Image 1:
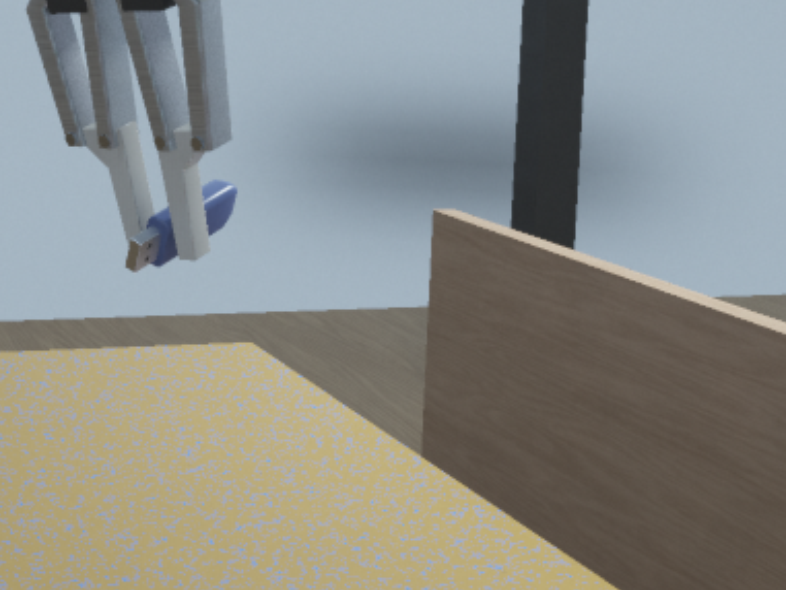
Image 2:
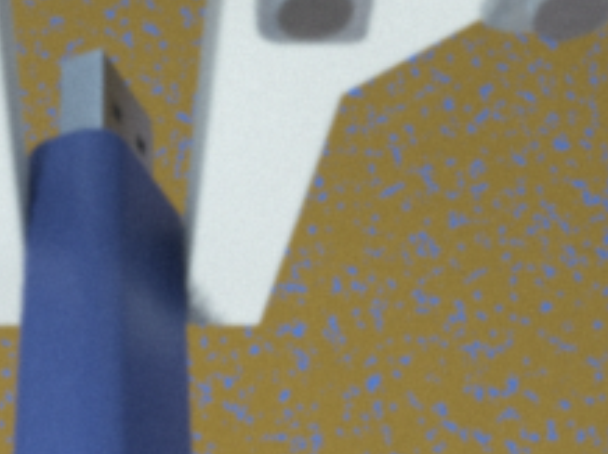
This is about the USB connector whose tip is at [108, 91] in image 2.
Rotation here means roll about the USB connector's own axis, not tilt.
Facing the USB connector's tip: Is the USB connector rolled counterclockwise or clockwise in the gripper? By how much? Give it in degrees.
Clockwise, 26.1°
